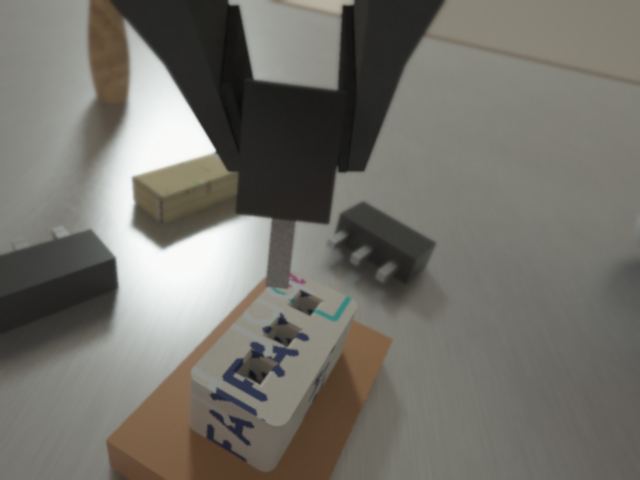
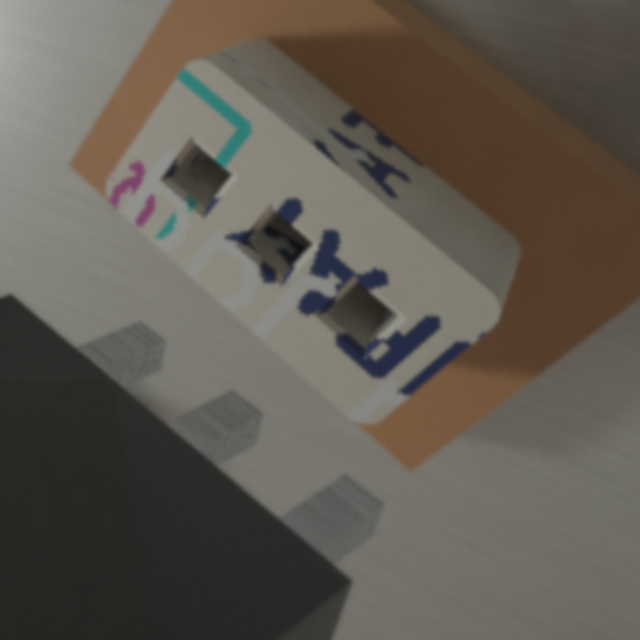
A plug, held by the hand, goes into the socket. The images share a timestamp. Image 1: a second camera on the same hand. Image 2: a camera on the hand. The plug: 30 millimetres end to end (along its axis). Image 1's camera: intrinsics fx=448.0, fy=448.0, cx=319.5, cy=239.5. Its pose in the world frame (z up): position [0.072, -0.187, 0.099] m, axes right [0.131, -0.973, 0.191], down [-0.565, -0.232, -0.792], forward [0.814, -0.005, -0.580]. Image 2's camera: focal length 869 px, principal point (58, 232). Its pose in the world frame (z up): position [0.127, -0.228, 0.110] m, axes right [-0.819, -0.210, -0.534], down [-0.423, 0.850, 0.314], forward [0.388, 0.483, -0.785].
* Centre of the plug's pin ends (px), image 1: (281, 259)
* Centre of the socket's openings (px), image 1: (283, 332)
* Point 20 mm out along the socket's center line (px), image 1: (296, 268)
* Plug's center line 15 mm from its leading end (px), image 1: (290, 178)
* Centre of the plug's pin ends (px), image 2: (244, 416)
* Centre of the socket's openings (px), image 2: (276, 245)
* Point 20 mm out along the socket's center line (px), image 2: (206, 313)
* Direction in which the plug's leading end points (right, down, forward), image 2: [0.79, -0.25, 0.56]
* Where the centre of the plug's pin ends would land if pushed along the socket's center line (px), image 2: (335, 297)
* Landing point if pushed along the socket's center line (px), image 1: (263, 356)
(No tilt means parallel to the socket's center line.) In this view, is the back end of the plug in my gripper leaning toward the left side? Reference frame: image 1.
Yes
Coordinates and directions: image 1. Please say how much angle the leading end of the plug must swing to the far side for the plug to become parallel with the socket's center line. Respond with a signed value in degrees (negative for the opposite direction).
19.7
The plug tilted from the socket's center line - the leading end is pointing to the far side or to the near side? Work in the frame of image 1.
Near side
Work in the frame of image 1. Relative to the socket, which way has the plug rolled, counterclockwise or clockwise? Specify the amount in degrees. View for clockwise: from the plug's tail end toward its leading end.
23.7° counterclockwise
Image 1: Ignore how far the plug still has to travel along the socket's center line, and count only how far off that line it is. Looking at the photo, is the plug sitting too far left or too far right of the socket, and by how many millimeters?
Too far left, 3 mm
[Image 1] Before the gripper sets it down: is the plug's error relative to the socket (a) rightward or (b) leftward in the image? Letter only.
b
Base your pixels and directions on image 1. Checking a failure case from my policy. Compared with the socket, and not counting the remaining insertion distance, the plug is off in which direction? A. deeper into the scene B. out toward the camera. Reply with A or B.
B
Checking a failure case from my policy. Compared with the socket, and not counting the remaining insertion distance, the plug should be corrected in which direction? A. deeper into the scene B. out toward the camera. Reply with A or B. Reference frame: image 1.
A
